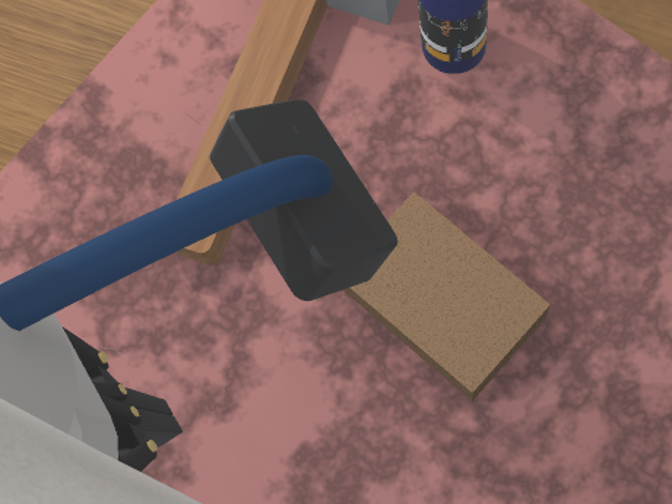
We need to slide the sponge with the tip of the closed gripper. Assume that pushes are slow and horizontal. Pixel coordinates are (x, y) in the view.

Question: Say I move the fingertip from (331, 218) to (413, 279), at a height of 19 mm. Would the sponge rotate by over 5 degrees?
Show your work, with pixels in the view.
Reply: In the view, it goes mostly right.
The center of mass is at (443, 296).
The push's line passes through the center of mass.
Pushing right, through the center of mass, slides it with almost no turn.
Answer: No
